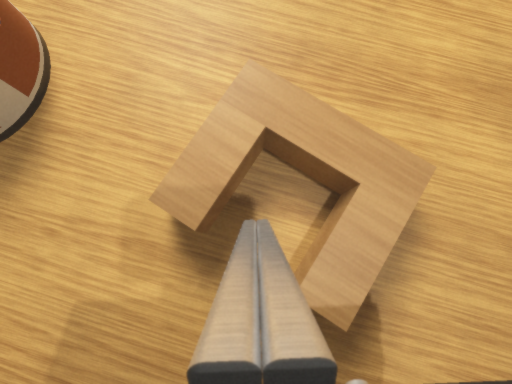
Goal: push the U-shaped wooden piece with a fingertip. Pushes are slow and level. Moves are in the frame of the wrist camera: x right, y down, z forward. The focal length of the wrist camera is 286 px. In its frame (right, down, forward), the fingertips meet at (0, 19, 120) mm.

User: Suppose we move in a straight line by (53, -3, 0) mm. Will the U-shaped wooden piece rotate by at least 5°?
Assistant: Yes.
